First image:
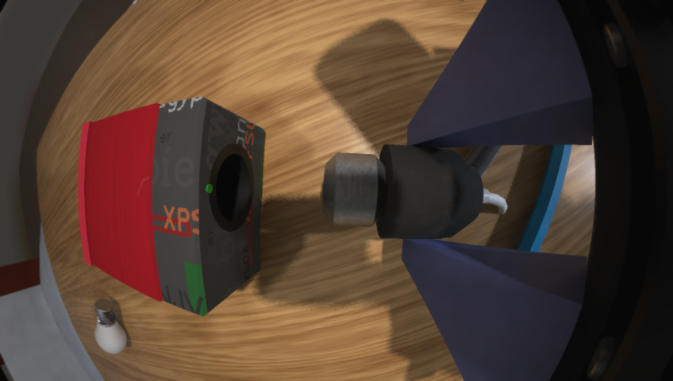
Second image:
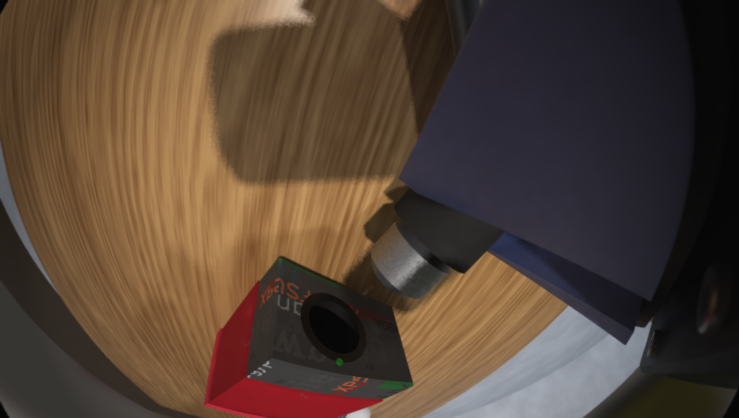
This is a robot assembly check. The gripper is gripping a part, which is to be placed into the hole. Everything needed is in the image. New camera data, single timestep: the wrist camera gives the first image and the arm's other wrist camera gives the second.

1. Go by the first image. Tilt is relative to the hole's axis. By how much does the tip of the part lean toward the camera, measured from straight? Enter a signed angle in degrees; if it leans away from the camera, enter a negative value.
5°
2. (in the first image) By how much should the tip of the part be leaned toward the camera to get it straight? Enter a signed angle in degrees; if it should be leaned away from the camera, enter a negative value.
-5°
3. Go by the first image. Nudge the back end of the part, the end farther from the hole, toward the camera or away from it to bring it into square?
Toward the camera
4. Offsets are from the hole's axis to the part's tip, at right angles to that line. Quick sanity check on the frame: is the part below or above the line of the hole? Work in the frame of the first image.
Above
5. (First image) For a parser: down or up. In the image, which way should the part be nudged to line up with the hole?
down
